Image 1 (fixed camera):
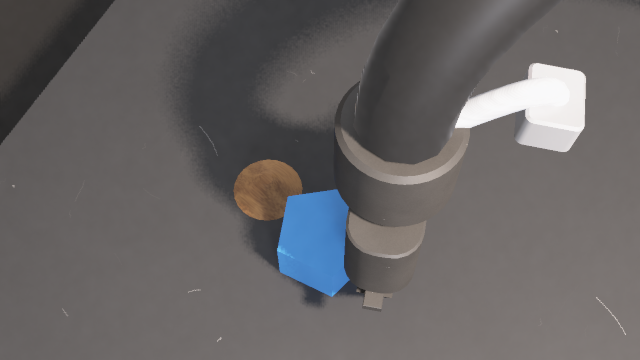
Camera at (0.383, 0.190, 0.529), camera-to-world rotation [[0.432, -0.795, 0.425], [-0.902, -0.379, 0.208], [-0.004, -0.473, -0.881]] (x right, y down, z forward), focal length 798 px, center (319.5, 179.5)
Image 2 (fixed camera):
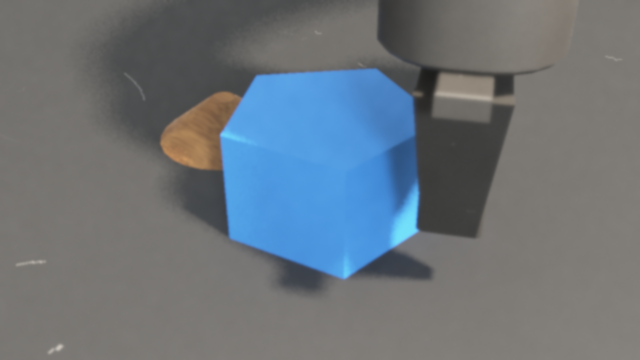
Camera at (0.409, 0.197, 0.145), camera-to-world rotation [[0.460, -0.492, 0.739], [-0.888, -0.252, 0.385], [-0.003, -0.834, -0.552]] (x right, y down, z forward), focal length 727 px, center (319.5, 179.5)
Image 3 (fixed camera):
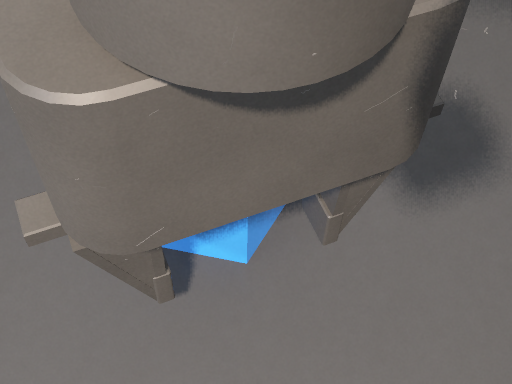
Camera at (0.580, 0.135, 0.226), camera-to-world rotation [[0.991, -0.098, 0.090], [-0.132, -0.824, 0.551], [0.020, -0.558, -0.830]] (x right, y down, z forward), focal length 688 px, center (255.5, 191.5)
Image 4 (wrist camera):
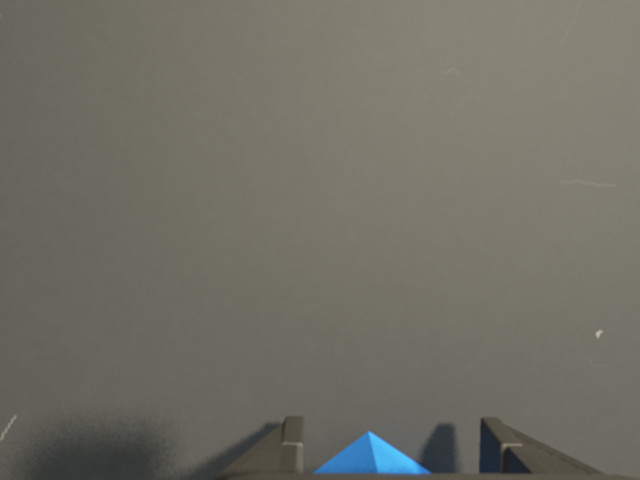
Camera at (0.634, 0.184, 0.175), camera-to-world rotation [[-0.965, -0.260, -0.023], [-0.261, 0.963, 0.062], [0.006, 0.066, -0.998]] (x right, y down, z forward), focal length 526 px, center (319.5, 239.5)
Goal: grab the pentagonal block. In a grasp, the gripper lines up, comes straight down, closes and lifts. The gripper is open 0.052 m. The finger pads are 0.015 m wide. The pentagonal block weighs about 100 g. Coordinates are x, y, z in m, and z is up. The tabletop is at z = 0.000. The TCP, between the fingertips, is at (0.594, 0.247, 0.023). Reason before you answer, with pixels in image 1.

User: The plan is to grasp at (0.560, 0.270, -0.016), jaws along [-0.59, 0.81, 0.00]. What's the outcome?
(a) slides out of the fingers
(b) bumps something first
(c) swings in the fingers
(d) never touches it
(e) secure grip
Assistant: Open fingertips: (293, 306) and (364, 294)
Their height above the table: -0.016 m
Way in: a finger hits the table at (286, 311).
Answer: b
